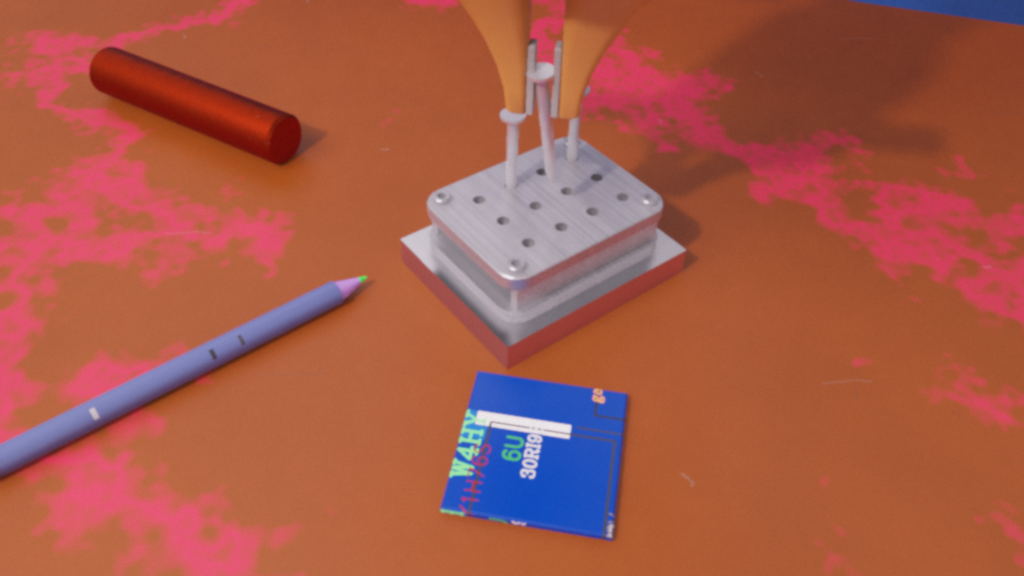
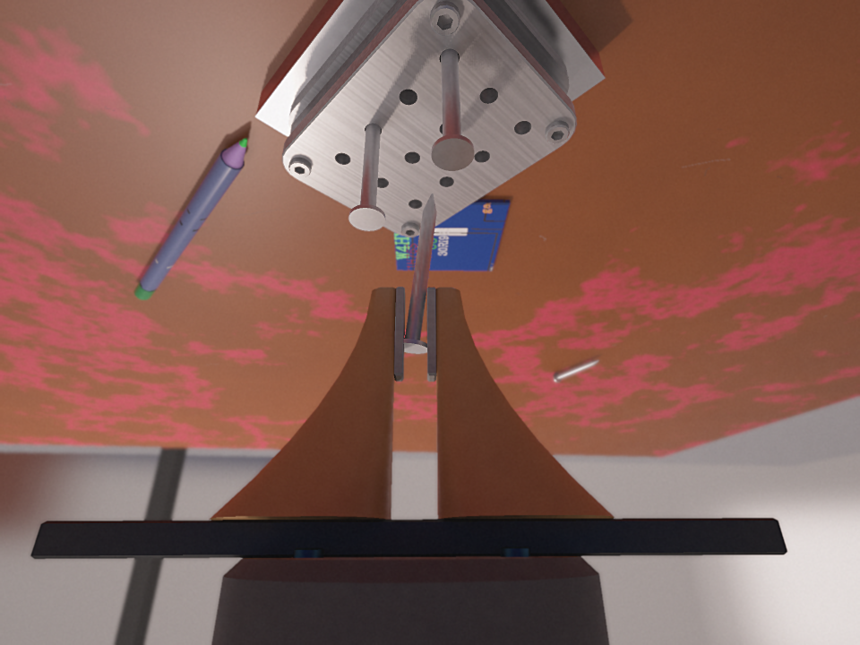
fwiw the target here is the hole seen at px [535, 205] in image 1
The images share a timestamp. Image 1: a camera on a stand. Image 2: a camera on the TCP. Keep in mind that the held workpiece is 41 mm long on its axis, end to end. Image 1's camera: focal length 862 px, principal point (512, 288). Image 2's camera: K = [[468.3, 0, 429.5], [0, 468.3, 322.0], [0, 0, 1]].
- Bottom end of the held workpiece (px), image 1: (552, 183)
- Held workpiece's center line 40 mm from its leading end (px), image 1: (540, 73)
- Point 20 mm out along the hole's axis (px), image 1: (538, 153)
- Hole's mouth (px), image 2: (412, 157)
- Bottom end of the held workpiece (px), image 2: (432, 194)
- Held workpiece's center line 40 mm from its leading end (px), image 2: (411, 344)
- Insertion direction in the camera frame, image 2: [0.00, -0.90, 0.44]
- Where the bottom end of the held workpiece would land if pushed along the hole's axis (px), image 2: (431, 162)
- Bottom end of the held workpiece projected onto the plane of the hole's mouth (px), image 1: (550, 210)
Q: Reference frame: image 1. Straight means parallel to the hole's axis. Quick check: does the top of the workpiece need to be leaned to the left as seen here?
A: No.
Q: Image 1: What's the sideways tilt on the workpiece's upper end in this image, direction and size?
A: Left, 7°
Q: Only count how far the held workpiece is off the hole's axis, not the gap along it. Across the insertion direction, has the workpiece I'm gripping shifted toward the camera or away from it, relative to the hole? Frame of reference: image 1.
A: It has shifted toward the camera.
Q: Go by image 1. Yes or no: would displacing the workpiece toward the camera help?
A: No
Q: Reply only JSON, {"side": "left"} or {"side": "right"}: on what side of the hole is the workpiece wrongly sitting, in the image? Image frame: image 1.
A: {"side": "right"}
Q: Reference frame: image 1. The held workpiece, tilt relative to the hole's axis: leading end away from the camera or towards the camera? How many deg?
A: Away, 5 degrees
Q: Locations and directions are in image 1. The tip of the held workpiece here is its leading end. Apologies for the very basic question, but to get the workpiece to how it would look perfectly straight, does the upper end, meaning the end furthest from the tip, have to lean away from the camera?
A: Yes
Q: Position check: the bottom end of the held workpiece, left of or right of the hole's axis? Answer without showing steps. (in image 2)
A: Right
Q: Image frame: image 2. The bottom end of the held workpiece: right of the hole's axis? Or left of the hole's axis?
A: Right
